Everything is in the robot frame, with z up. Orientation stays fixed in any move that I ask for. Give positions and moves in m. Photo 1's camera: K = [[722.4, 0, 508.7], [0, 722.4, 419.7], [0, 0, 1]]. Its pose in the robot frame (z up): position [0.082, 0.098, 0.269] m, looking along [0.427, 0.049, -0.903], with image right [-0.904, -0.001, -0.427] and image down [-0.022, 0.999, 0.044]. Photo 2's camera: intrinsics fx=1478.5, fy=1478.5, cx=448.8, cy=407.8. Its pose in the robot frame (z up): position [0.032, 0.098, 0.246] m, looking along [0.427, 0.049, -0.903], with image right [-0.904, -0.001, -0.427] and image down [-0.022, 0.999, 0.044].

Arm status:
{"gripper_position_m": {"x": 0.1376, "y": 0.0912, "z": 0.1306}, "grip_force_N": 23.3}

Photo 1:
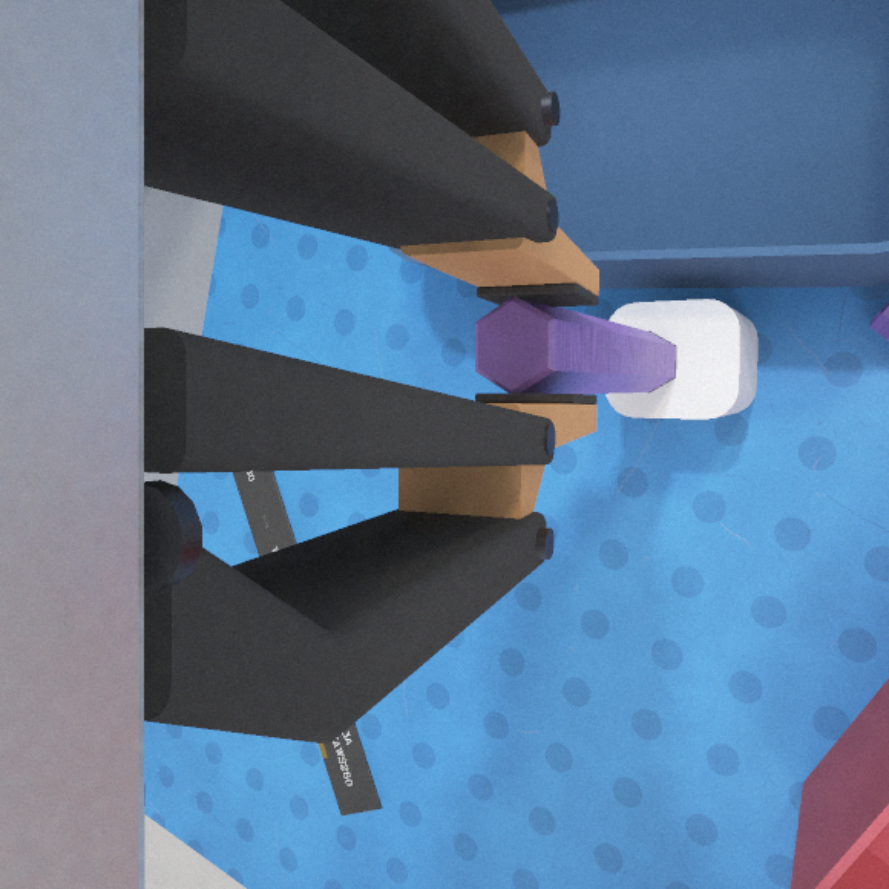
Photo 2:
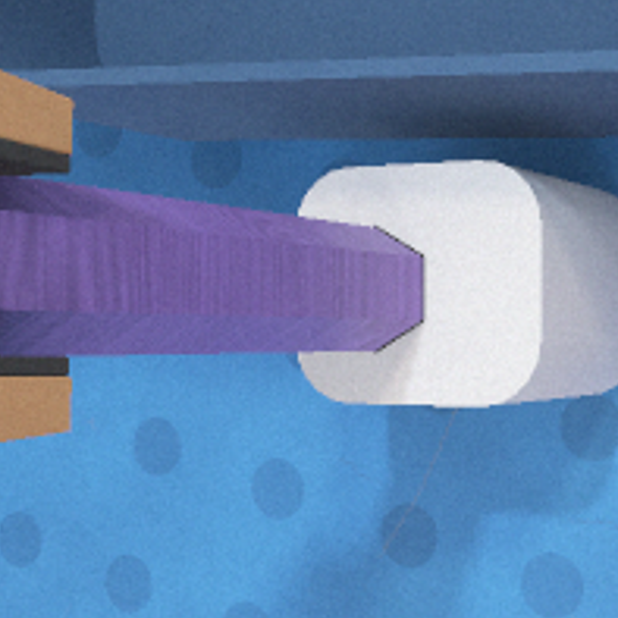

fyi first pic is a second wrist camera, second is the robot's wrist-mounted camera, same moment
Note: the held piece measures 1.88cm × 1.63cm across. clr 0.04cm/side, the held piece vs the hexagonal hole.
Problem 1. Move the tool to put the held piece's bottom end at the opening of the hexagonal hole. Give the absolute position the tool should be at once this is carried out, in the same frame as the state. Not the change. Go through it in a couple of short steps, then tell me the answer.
Now at {"x": 0.1376, "y": 0.0912, "z": 0.1306}
Move by {"x": 0.0003, "y": 0.0000, "z": -0.0002}
x: 0.1376 + 0.0003 = 0.1379
y: 0.0912 + 0.0000 = 0.0912
z: 0.1306 - 0.0002 = 0.1304
Answer: {"x": 0.1379, "y": 0.0912, "z": 0.1304}
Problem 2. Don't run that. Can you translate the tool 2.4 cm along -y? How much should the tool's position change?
{"x": 0.0000, "y": -0.0240, "z": 0.0000}
